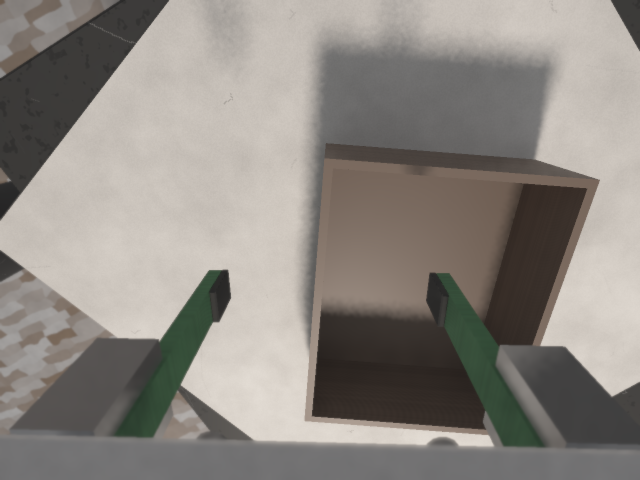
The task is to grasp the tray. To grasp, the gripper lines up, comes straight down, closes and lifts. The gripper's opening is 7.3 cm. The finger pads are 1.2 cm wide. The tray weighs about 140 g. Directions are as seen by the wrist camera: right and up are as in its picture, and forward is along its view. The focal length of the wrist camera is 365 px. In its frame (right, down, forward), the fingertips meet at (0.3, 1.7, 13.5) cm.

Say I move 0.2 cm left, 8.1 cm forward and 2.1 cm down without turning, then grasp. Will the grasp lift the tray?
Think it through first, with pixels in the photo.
Open fingertips: (260, 303) and (384, 305)
Their height above the table: 2.3 cm
Way in: clear.
The fingers overlap it by 3.0 cm from their tips.
Width at the pads: 0.4 cm
Once gripped, the pads press on it head-on.
Weight: about 140 g
Center of mass: (415, 285), 5.9 cm horizontally from the middle of where it's gripped
The pads can hold that.
Answer: Yes

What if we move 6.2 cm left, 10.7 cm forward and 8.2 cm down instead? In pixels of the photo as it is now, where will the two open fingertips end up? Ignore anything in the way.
(176, 388) and (285, 390)

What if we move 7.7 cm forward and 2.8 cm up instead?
(262, 219) and (388, 221)

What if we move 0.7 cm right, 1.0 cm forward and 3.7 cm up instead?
(254, 188) and (437, 189)

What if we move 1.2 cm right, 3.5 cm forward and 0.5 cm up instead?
(275, 264) and (431, 266)

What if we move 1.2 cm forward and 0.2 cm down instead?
(237, 284) and (418, 287)

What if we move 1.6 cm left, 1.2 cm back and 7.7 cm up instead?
(174, 60) and (389, 60)

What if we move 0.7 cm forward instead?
(234, 281) and (422, 284)

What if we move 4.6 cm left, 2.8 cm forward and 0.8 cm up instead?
(142, 258) and (304, 260)
